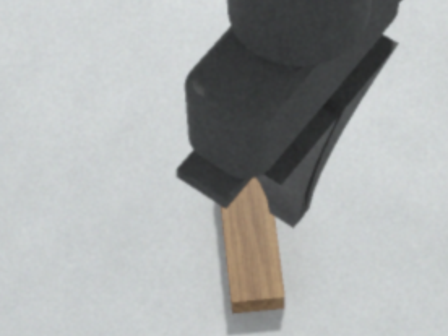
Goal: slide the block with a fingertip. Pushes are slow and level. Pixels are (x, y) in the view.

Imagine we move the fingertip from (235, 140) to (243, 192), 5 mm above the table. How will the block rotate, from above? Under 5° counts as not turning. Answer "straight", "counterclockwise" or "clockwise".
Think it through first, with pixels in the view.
In the view, it goes mostly down.
The center of mass is at (250, 241).
The push's line passes through the center of mass.
Pushing down, through the center of mass, slides it with almost no turn.
Answer: straight
